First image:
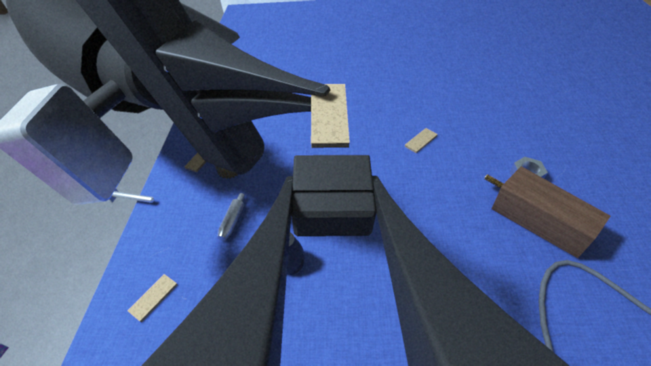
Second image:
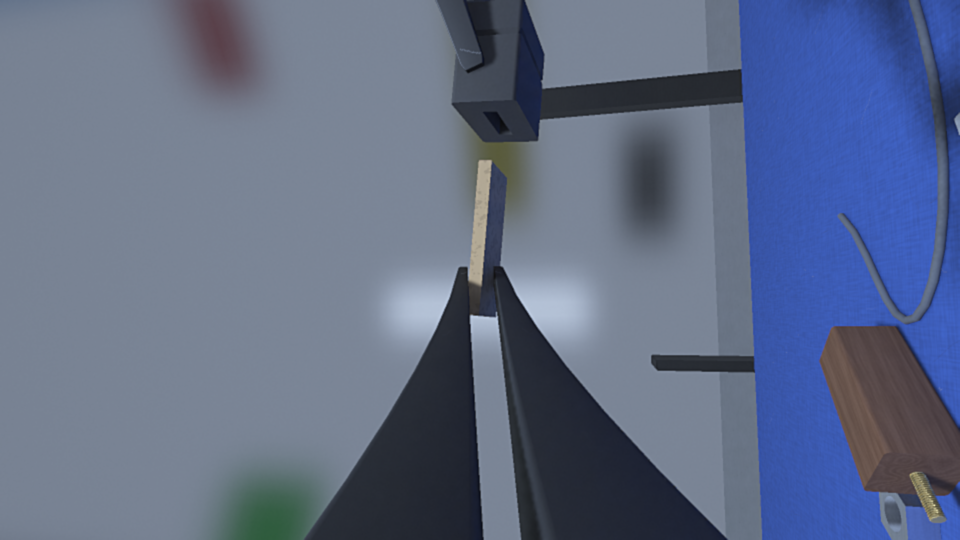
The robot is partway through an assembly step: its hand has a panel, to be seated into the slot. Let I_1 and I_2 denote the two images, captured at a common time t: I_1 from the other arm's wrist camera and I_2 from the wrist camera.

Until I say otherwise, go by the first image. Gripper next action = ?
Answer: It's lined up and straight, so push it straight in.
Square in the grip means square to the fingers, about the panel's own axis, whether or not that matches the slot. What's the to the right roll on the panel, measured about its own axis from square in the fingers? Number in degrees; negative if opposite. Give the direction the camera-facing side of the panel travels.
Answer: 19.2
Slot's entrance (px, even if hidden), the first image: (331, 168)
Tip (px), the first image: (330, 145)
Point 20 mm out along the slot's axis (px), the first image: (330, 131)
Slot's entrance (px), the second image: (498, 123)
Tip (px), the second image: (493, 169)
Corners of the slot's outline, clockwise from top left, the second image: (482, 111), (496, 111), (512, 134), (499, 134)
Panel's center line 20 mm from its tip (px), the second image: (487, 247)
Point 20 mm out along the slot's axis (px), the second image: (491, 200)
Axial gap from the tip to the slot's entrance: 12.0 mm
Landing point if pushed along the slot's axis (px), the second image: (497, 123)
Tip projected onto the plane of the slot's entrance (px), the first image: (331, 168)
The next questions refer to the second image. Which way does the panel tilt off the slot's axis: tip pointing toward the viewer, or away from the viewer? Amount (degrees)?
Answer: 0.0 degrees
